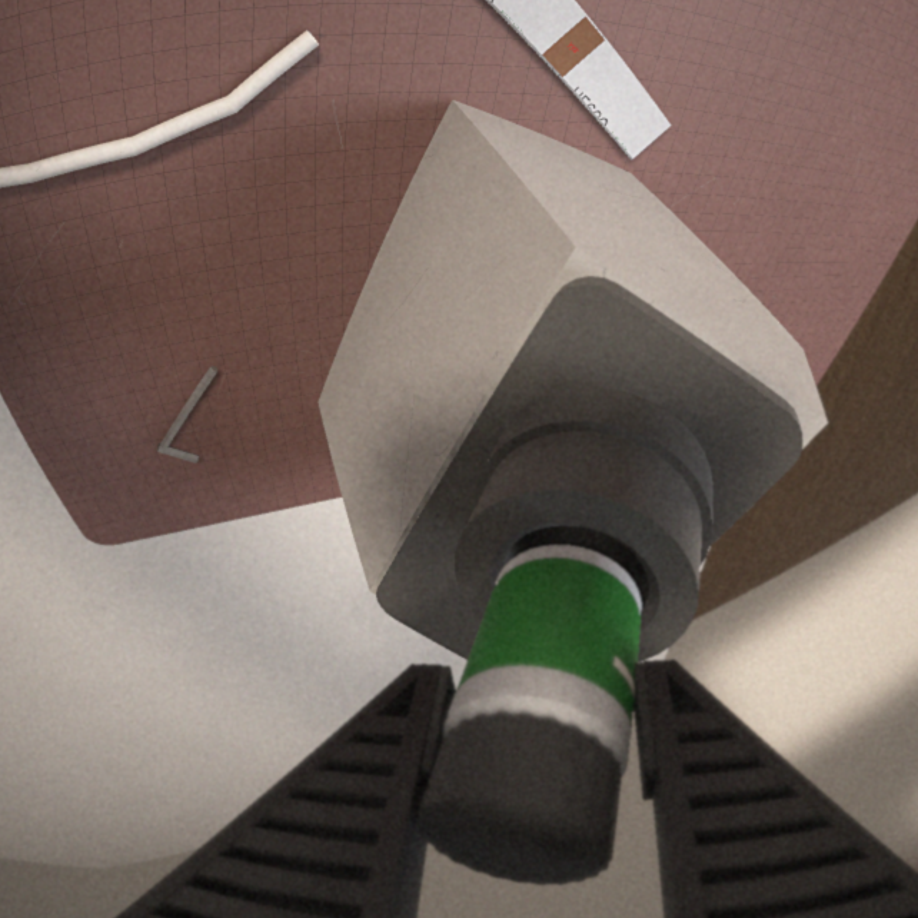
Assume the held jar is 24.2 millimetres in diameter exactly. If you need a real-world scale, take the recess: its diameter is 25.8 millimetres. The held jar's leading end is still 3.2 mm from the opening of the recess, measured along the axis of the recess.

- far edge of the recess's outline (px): [560, 636]
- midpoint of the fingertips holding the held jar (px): [543, 682]
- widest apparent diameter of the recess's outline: 149 px
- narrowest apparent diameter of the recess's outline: 102 px
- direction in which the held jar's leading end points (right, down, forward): [0.15, -0.45, 0.88]
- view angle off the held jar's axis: 42°
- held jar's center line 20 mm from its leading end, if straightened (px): [541, 692]
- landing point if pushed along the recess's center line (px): [572, 582]
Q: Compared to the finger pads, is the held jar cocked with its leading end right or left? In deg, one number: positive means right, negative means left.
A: 8
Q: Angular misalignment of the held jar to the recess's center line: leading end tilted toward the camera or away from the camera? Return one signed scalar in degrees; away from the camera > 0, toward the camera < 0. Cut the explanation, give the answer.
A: 5
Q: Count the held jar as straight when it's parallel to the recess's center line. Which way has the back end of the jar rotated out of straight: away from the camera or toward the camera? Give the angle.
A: Toward the camera, 5°
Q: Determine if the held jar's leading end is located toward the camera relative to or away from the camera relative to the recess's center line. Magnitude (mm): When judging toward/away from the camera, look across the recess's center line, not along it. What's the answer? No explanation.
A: 1.9 mm toward
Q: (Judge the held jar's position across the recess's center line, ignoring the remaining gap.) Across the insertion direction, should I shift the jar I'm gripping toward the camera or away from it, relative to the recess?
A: I should shift it away from the camera.
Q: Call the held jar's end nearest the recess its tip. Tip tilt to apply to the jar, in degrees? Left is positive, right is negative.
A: -2°
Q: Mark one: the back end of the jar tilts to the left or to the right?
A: right
